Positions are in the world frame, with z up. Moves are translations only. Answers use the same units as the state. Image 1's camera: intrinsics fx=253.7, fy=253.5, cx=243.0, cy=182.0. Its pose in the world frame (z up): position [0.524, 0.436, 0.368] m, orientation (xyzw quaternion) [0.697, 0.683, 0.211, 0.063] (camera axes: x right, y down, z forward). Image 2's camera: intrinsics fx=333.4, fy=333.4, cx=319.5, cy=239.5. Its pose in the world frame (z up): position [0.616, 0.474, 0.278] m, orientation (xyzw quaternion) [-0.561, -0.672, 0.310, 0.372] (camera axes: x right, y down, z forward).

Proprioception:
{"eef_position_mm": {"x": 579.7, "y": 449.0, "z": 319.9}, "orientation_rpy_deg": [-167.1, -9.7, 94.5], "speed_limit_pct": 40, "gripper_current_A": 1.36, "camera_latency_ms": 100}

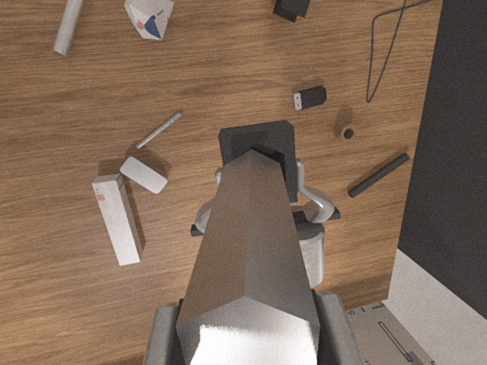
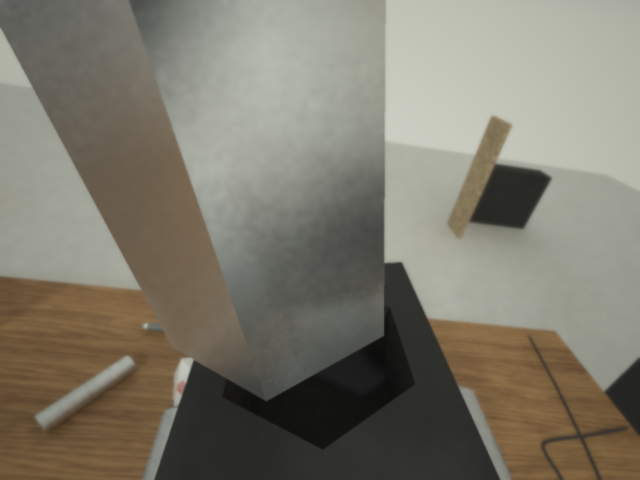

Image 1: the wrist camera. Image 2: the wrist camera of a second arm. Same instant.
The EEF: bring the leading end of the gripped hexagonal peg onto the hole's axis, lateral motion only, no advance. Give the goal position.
{"x": 579.2, "y": 454.0, "z": 320.9}
